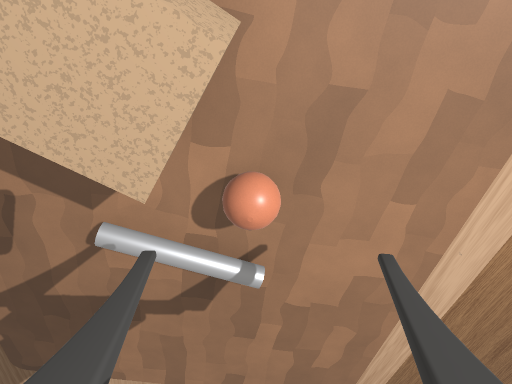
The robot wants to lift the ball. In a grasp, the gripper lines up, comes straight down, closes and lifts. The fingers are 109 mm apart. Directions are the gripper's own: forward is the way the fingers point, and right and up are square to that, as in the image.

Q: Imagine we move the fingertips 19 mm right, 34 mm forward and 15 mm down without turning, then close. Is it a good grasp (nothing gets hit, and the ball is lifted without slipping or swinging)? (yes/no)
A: no

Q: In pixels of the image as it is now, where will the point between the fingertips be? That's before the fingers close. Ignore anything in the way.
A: (297, 232)
